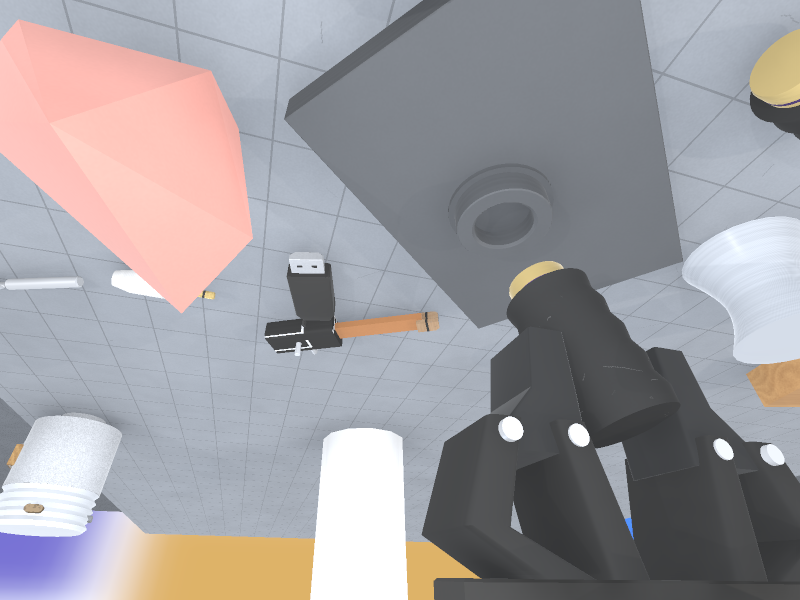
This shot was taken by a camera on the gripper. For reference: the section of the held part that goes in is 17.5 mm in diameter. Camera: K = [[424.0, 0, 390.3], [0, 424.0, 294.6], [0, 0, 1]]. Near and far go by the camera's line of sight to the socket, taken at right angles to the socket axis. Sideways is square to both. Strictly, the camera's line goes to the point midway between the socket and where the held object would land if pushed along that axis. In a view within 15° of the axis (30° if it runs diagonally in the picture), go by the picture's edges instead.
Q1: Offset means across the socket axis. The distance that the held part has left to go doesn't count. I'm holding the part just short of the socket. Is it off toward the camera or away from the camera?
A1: It's off away from the camera.

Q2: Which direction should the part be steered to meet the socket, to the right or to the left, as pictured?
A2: It should be steered to the left.

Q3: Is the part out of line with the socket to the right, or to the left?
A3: right

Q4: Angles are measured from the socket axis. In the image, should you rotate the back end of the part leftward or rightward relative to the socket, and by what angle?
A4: Leftward, 15°

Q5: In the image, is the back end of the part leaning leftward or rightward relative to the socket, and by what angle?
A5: Rightward, 15°
